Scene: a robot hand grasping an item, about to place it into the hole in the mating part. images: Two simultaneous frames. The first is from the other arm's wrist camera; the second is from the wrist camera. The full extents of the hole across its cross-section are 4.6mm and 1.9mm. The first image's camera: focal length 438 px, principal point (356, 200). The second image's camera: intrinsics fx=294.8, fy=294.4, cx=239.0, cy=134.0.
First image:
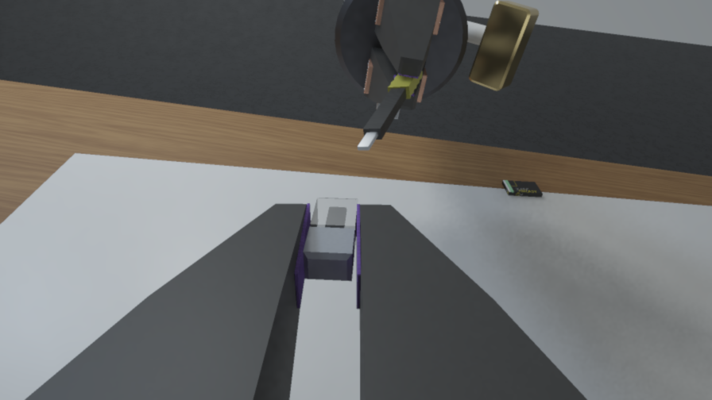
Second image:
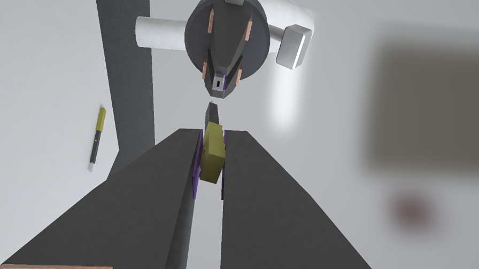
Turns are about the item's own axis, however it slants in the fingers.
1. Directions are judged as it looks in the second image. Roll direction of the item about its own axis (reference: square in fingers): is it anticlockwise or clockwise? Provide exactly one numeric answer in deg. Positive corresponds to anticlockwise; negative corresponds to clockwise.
-17

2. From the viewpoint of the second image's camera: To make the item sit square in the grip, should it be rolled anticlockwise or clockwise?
anticlockwise

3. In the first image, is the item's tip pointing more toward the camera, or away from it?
toward

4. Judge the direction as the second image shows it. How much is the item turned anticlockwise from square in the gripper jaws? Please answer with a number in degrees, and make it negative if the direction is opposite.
-17

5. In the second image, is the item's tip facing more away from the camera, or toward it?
away

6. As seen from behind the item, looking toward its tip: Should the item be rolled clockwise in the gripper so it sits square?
no
